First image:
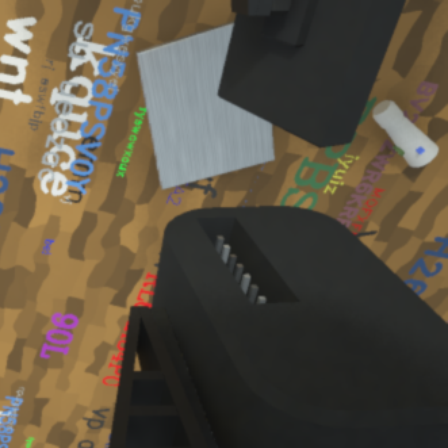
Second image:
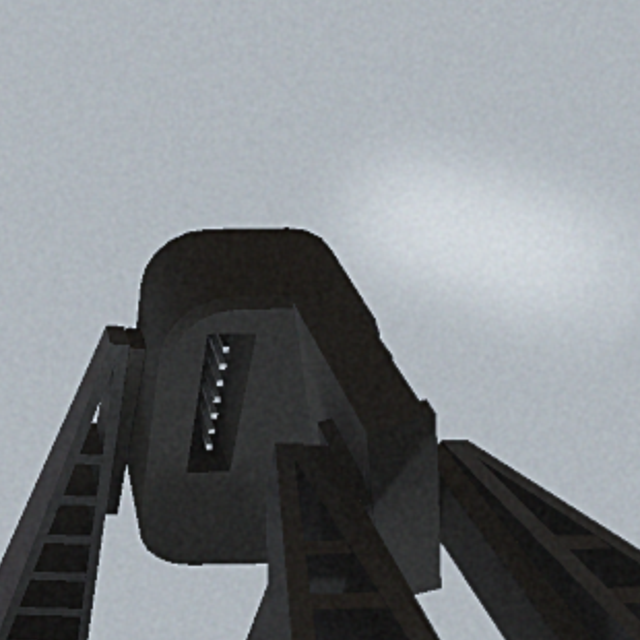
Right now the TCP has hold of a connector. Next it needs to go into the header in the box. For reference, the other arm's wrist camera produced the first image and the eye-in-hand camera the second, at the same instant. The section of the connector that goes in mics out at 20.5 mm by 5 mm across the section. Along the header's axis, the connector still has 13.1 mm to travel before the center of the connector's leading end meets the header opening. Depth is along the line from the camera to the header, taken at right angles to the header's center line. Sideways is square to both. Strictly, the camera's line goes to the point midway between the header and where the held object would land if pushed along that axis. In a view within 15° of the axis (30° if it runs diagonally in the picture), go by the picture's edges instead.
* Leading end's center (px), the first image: [278, 118]
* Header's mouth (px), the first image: [242, 255]
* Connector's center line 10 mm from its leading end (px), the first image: [302, 39]
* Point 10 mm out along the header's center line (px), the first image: [261, 183]
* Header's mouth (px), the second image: [219, 406]
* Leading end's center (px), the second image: [327, 374]
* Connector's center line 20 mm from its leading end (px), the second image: [398, 502]
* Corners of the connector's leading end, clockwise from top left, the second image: [292, 301], [343, 285], [359, 439], [314, 451]
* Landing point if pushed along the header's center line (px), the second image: [295, 311]
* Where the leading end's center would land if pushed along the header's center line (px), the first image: [254, 207]
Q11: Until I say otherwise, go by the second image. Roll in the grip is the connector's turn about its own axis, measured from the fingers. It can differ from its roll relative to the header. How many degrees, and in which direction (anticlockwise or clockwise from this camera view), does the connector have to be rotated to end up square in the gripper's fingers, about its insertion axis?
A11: 18°, clockwise
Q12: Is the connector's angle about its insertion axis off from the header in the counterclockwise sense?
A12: Yes.
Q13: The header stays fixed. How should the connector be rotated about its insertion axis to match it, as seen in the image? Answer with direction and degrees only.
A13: clockwise 18 degrees
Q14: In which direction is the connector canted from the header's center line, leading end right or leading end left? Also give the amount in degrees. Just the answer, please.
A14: Left, 1 degree
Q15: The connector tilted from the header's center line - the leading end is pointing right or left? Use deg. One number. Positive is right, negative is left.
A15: -1
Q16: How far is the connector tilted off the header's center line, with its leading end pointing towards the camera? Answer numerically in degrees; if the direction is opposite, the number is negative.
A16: 1
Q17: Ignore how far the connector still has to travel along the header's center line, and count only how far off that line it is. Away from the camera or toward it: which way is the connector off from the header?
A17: toward
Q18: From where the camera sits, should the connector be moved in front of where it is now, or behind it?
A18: behind
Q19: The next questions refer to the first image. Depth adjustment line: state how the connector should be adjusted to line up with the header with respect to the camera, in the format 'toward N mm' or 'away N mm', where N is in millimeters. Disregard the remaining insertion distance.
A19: toward 15 mm
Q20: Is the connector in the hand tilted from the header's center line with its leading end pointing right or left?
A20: Left
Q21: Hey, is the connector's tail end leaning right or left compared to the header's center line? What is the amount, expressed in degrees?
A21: Right, 2 degrees
